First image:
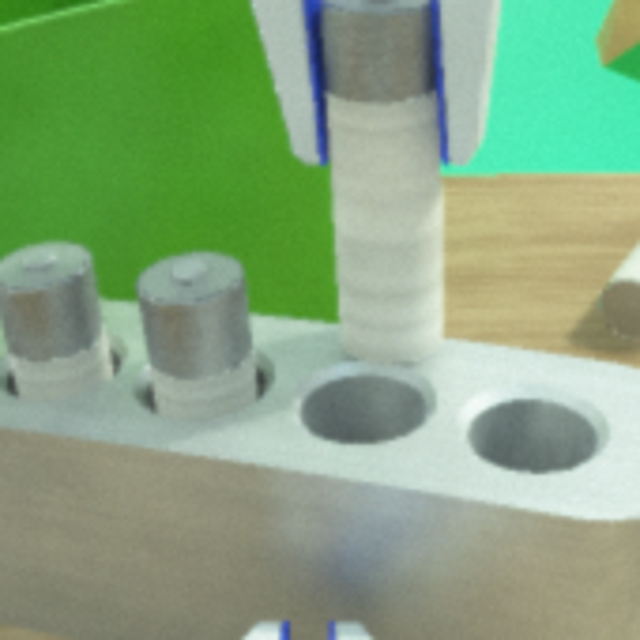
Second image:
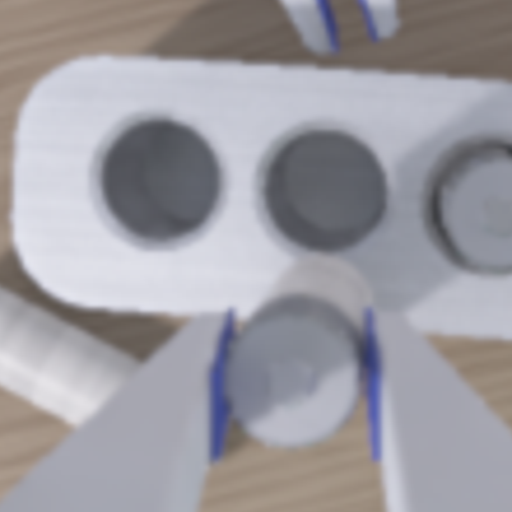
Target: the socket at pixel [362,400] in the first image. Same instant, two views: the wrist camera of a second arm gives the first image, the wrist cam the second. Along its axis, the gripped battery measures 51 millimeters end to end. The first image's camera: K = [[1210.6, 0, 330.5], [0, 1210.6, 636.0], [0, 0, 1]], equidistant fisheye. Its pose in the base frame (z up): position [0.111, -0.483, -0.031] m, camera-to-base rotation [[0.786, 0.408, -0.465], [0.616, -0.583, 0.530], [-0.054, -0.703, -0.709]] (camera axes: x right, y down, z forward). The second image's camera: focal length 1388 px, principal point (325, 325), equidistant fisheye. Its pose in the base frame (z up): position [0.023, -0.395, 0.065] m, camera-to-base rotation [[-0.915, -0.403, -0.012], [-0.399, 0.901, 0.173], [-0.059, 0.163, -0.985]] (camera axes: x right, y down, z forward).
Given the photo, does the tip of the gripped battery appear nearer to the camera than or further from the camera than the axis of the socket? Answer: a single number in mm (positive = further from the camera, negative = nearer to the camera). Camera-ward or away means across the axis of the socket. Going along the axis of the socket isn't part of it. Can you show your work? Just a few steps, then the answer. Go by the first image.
Tip at (391, 339), socket at (362, 400)
Gap along the axis ≈ 0.1 mm
Pushed straight in, it lands at (391, 340)
Its miss has a component of 58.9 px further from the camera
Scale that way ≈ 3.93 px/mm
Offset = 58.9 / 3.93 = 15.0 mm
Final answer: 15.0
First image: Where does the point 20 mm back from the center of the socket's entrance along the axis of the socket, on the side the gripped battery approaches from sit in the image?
(356, 266)
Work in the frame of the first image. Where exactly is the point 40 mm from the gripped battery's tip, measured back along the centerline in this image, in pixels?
(382, 72)
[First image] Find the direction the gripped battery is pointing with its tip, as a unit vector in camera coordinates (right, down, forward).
[0.05, 0.70, 0.71]
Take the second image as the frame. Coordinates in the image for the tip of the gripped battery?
(321, 306)
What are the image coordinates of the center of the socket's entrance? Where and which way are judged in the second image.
(325, 191)
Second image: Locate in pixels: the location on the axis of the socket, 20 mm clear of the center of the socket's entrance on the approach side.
(315, 203)
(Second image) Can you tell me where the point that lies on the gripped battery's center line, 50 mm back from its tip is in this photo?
(290, 380)
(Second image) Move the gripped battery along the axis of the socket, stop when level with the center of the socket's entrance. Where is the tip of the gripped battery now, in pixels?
(321, 306)
